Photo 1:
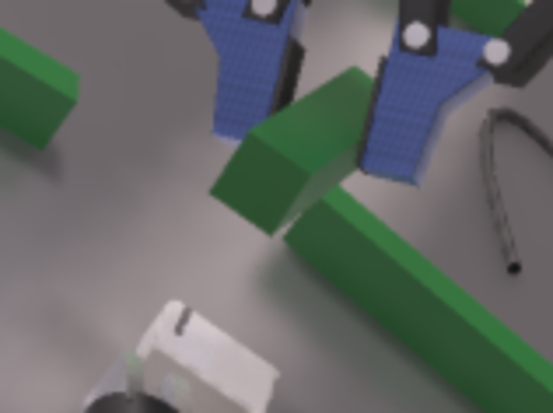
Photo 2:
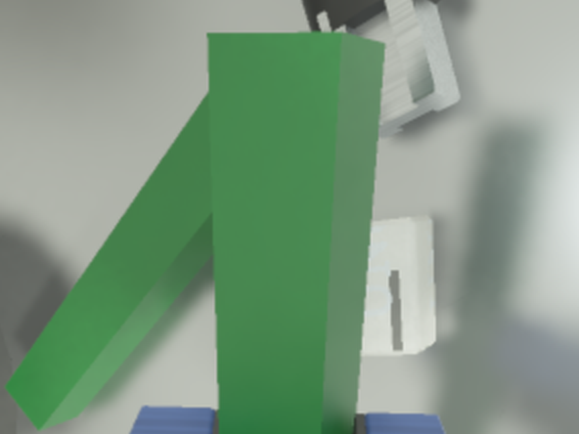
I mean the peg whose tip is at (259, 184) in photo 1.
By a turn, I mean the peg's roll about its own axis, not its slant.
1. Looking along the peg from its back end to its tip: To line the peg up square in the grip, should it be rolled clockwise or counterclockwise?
clockwise
